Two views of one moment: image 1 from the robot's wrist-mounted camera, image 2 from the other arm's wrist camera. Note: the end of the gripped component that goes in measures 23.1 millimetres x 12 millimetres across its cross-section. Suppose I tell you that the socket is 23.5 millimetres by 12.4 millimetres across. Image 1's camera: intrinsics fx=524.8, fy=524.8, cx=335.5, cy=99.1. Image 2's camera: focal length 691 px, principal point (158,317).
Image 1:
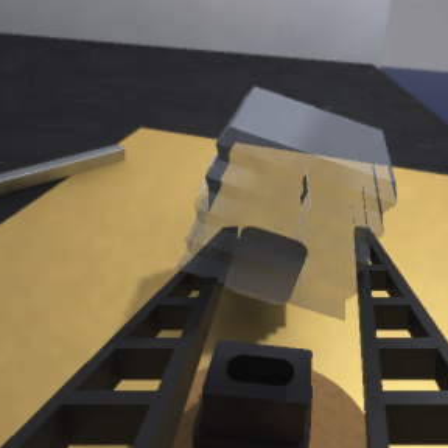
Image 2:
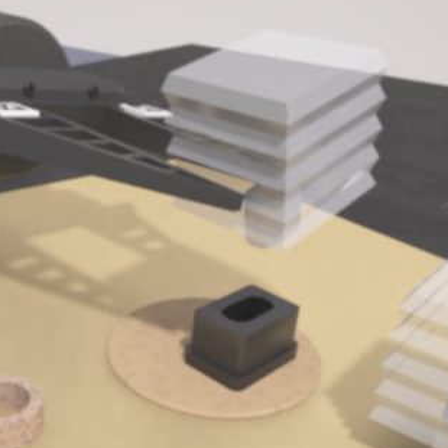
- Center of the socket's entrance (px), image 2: (248,308)
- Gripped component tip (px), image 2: (272,233)
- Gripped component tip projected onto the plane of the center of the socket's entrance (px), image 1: (249,362)
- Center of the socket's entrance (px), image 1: (260,369)
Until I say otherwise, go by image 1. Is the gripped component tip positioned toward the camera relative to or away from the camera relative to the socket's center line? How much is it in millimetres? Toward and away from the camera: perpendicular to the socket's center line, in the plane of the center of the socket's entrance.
Away, 3.1 mm
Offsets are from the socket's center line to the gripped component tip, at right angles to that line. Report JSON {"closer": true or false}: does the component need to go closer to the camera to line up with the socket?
{"closer": true}
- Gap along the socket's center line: 30.6 mm
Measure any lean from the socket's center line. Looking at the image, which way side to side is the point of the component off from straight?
Left
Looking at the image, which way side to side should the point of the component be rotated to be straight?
Right
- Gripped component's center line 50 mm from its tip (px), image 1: (306,158)
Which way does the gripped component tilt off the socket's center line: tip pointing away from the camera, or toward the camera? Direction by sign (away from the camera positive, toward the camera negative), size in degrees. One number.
1
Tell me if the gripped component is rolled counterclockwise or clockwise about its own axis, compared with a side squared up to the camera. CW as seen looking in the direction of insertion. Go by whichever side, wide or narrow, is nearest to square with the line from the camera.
Counterclockwise
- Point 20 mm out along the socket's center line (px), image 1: (265,321)
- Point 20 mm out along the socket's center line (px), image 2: (255,260)
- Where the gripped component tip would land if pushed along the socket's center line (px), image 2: (260,308)
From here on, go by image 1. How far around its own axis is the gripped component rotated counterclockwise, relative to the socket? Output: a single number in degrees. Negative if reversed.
0
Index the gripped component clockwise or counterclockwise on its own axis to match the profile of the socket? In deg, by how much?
0°
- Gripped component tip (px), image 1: (257,287)
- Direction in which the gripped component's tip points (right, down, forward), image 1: [-0.34, 0.90, 0.25]
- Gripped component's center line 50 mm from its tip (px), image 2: (274,95)
